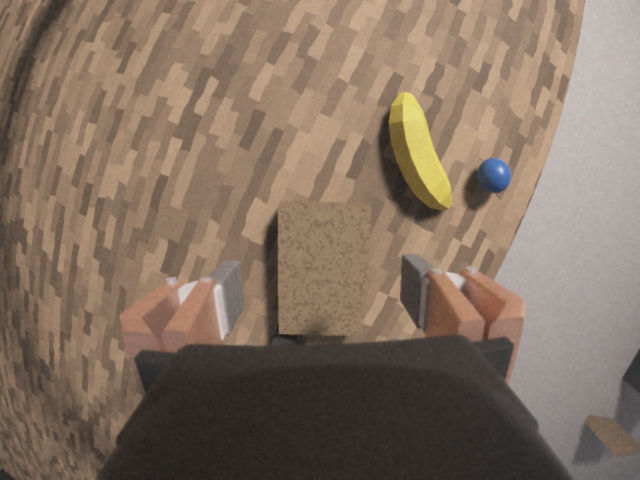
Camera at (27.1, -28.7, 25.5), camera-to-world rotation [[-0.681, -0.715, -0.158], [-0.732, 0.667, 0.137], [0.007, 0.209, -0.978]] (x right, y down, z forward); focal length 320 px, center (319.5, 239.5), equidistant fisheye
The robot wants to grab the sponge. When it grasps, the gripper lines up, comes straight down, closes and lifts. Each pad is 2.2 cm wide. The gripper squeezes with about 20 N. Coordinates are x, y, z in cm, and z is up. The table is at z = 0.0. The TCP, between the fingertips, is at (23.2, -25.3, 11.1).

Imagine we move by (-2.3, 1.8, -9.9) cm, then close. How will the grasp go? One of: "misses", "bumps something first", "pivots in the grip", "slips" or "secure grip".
secure grip
